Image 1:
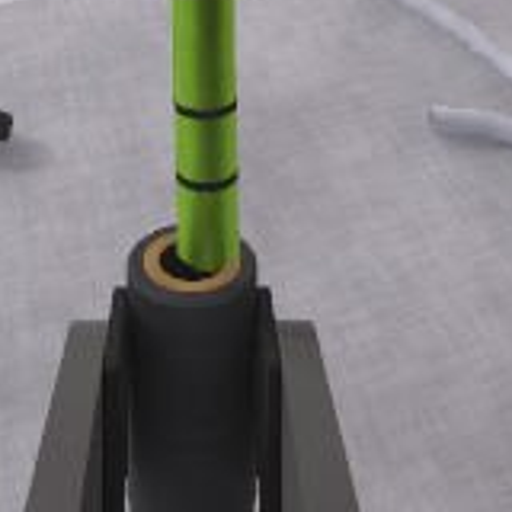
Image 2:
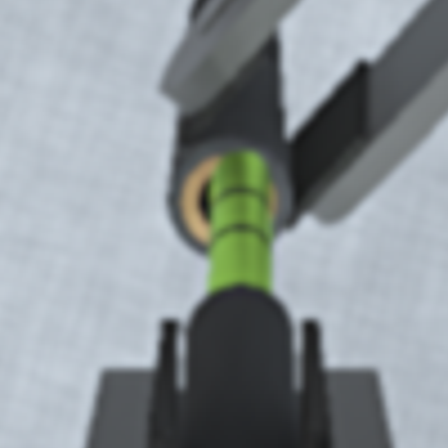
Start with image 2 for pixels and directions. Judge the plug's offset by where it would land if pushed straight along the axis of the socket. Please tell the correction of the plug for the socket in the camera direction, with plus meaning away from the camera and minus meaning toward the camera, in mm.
+4 mm
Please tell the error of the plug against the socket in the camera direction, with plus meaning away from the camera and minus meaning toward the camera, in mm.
-4 mm
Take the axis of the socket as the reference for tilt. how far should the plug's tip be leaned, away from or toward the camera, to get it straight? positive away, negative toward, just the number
+2°
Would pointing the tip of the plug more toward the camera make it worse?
Yes
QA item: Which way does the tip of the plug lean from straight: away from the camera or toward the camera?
The tip leans 2° toward the camera.
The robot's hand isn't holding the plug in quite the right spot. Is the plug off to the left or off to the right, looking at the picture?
It's off to the right.
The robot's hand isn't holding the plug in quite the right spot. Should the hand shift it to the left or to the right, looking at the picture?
It should shift it to the left.
